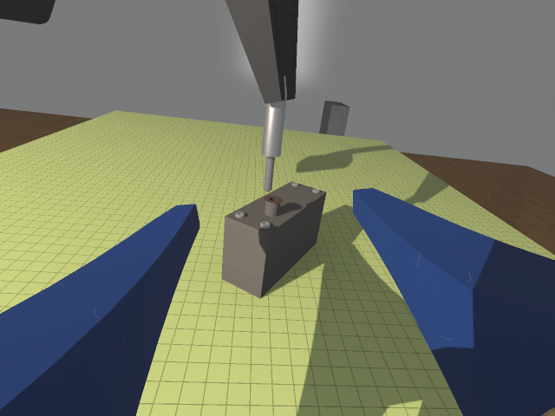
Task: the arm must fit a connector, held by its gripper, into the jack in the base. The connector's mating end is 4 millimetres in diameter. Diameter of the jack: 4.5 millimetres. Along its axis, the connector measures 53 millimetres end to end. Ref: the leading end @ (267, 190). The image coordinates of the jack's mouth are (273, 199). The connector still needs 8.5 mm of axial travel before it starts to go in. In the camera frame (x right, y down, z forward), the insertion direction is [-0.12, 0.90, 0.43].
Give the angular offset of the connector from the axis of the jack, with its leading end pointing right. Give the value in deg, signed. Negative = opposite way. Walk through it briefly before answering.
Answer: Leading end at (267, 190)
30 mm back along its center line: (273, 128)
If it were straight, that would be at (274, 129)
The difference has a component of 1.3 px left
At about 2.2 px/mm, that's 1.3 / 2.2 = 0.6 mm
Its rear end leans asin(0.6 / 30) = 1° that way, so its leading end points right
Final answer: +1
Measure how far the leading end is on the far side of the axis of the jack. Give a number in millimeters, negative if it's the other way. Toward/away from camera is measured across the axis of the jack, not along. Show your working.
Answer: Leading end at (267, 190), jack at (273, 199)
Gap along the axis ≈ 8.5 mm
Pushed straight in, it lands at (265, 206)
Its miss has a component of 7.6 px toward the camera
Scale that way ≈ 0.79 px/mm
Offset = 7.6 / 0.79 = 9.6 mm
Final answer: -9.6
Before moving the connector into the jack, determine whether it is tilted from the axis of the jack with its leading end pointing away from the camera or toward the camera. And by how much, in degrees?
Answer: toward, 2°
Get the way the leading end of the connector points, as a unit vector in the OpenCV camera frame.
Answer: [-0.10, 0.91, 0.39]
